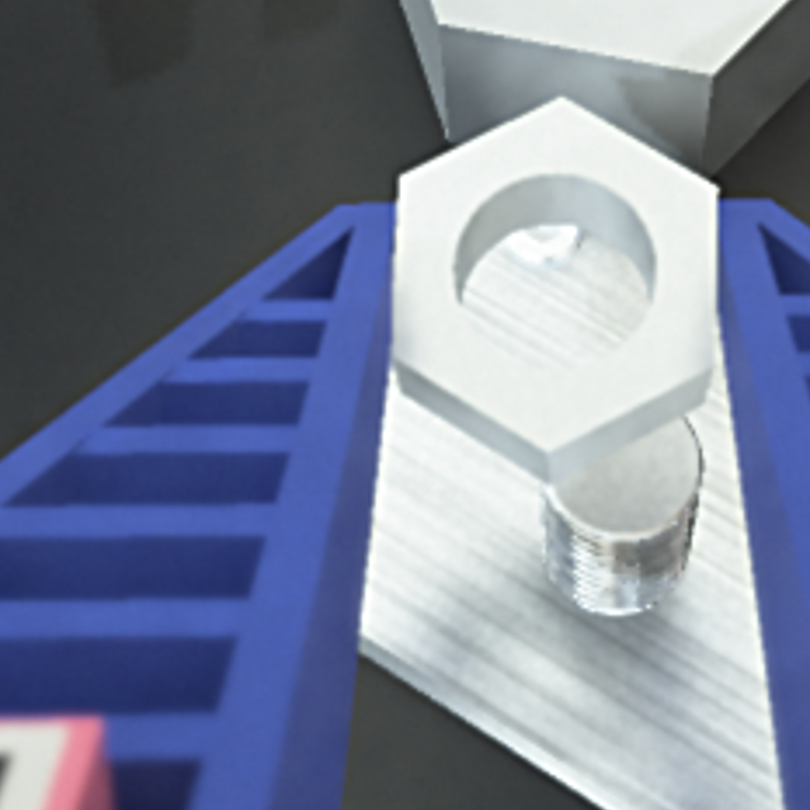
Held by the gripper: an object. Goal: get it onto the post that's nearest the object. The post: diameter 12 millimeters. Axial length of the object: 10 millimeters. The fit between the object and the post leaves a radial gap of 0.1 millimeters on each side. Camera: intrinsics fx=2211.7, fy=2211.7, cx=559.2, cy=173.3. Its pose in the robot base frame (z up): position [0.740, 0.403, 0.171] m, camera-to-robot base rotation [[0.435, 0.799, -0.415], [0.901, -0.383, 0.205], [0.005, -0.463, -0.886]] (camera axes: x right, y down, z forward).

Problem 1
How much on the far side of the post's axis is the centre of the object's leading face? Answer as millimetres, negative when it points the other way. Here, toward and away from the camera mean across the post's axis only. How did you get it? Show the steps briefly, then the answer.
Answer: Lower end at (555, 316), post at (622, 460)
Gap along the axis ≈ 19.2 mm
Pushed straight on, it lands at (554, 424)
Its miss has a component of 33.0 px further from the camera
Scale that way ≈ 13.16 px/mm
Offset = 33.0 / 13.16 = 2.5 mm
=> 2.5

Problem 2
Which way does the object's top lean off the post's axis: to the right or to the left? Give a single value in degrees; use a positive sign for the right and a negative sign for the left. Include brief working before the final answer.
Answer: Lower end at (555, 316)
10 mm back along its center line: (555, 270)
If it were straight, that would be at (556, 248)
The difference has a component of 0.1 px to the right
At about 16.65 px/mm, that's 0.1 / 16.65 = 0.0 mm
Its top leans asin(0.0 / 10) = 0° that way
=> 0

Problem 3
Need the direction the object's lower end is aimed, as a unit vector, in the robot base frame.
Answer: [-0.12, 0.07, -0.99]

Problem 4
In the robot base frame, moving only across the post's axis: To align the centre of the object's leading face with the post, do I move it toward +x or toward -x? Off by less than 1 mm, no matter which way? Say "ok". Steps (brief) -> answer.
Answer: Move to the right ≈ 5.0 mm, along [0.48, 0.88, 0.00]
Move further from the camera ≈ -2.5 mm, along [-0.88, 0.48, 0.00]
x: 5.0 × 0.48 + -2.5 × -0.88 = 4.6 mm
=> +x

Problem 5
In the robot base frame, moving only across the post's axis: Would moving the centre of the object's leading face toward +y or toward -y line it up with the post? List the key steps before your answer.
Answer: Move to the right ≈ 5.0 mm, along [0.48, 0.88, 0.00]
Move further from the camera ≈ -2.5 mm, along [-0.88, 0.48, 0.00]
y: 5.0 × 0.88 + -2.5 × 0.48 = 3.2 mm
=> +y

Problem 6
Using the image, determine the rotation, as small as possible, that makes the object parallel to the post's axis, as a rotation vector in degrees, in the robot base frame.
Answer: [-4, -7, 0]

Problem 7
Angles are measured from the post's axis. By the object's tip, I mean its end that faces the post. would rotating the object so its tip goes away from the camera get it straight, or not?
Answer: no

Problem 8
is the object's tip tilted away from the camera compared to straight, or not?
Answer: yes

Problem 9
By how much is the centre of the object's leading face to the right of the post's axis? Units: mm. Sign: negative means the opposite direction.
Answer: -5.0
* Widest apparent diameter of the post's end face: 161 px
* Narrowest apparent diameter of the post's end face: 151 px
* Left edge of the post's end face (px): (542, 457)
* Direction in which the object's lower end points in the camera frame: [0.00, 0.33, 0.94]
